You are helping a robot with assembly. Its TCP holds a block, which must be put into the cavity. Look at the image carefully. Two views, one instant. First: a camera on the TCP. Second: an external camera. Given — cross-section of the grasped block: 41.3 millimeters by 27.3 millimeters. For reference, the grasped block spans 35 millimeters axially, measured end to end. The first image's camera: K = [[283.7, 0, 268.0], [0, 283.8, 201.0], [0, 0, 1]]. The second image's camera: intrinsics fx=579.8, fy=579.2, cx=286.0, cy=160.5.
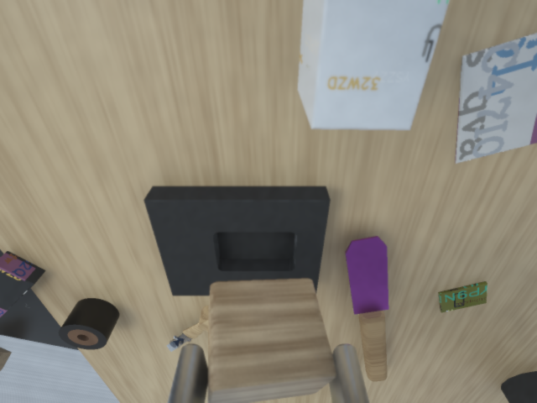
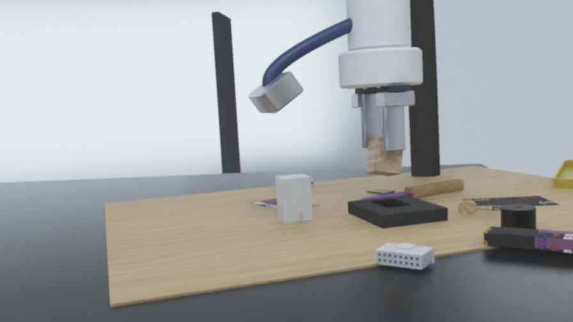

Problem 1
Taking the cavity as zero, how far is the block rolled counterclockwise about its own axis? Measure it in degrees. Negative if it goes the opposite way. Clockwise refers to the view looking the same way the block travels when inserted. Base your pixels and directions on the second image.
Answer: -10
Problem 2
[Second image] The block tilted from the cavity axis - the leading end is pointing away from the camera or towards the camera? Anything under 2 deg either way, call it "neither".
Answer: Towards
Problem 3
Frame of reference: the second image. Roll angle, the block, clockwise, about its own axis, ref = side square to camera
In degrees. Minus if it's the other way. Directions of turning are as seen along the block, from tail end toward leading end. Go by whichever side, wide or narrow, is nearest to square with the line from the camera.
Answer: -16
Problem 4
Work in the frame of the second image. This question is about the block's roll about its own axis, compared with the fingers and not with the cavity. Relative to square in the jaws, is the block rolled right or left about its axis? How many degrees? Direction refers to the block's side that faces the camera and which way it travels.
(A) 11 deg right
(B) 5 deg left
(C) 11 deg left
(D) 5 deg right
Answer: C
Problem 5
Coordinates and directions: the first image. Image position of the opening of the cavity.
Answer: [255, 252]
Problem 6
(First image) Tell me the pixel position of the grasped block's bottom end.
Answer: [258, 295]
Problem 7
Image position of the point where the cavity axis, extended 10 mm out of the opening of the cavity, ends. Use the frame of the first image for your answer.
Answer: [254, 267]
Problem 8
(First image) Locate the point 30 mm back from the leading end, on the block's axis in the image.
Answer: [268, 375]
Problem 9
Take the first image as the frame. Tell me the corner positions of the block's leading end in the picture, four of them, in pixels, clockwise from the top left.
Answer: [212, 281], [311, 278], [295, 306], [209, 311]
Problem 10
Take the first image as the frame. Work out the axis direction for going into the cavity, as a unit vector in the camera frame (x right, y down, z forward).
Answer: [0.00, -0.57, 0.82]
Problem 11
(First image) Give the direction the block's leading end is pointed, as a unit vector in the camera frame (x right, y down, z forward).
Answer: [-0.14, -0.71, 0.69]
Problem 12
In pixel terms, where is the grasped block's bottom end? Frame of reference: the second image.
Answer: [382, 173]
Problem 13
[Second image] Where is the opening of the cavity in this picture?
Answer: [390, 203]
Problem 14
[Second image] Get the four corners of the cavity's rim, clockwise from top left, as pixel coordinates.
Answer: [369, 201], [393, 198], [412, 205], [386, 207]
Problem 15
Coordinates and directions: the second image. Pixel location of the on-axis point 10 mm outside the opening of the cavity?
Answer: [389, 193]
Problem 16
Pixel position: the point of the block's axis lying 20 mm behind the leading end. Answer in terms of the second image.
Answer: [384, 154]
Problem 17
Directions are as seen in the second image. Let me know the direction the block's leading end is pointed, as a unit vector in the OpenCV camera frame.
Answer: [-0.10, 0.99, -0.09]
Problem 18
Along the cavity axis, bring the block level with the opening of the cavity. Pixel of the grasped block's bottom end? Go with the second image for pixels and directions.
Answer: [384, 203]
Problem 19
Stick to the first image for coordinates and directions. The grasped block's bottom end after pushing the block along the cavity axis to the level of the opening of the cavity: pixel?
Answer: [260, 244]
